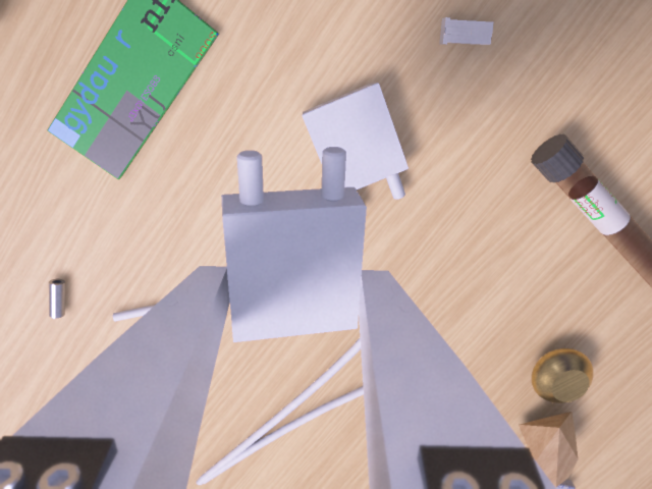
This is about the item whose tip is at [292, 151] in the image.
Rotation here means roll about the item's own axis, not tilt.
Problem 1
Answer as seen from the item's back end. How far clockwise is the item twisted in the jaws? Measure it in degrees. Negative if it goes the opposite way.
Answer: 12

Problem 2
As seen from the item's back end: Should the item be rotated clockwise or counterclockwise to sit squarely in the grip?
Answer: counterclockwise

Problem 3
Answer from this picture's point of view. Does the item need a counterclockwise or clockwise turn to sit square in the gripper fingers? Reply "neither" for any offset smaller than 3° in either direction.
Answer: clockwise
